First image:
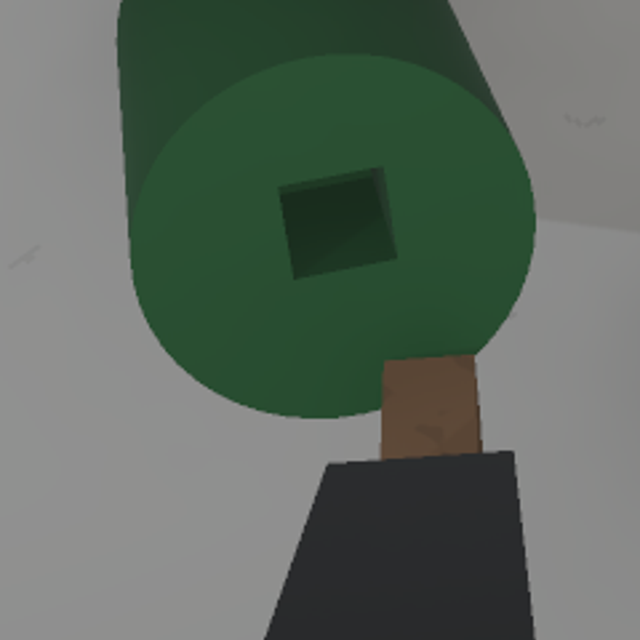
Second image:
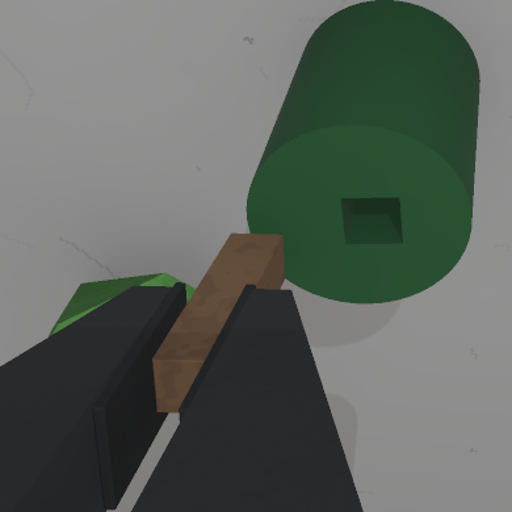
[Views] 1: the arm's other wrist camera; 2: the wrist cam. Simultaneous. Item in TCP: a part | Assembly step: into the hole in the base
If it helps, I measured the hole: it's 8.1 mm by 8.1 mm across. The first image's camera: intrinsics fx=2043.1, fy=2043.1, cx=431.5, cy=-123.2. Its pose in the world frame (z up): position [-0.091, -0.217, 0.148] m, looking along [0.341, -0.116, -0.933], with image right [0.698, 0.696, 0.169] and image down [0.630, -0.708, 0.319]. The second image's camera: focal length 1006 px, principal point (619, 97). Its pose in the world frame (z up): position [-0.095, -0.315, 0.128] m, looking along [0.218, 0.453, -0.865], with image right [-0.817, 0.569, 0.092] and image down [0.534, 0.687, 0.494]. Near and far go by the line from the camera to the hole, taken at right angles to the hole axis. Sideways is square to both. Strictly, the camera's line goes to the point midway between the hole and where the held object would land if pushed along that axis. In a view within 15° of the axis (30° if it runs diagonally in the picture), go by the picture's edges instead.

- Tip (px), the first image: (433, 394)
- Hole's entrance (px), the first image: (338, 223)
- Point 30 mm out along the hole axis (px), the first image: (399, 452)
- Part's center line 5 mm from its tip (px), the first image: (433, 434)
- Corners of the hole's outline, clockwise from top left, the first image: (277, 186), (383, 166), (397, 259), (293, 279)
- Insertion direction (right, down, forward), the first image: [-0.17, -0.32, 0.93]
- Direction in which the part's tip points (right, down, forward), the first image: [0.00, -0.37, 0.93]
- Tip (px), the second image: (258, 255)
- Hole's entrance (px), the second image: (372, 221)
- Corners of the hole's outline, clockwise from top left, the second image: (340, 198), (399, 197), (403, 243), (345, 244)
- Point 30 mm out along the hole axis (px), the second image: (341, 376)
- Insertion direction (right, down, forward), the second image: [-0.09, -0.49, 0.86]
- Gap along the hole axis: 0.8 mm
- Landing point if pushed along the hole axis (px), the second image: (259, 252)
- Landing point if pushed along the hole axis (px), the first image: (431, 388)
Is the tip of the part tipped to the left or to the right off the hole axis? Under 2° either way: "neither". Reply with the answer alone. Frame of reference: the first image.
Right
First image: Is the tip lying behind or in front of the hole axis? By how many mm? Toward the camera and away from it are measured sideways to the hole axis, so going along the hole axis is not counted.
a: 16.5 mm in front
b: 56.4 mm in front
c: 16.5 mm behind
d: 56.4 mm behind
c
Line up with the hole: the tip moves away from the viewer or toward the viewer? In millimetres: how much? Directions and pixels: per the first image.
16.5 mm toward
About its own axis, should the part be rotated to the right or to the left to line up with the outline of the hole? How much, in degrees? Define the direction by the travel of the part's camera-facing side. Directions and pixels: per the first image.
2° left
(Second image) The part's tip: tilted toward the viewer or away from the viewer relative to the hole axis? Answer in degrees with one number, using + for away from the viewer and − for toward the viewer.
9
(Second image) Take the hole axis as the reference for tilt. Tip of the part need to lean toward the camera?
Yes
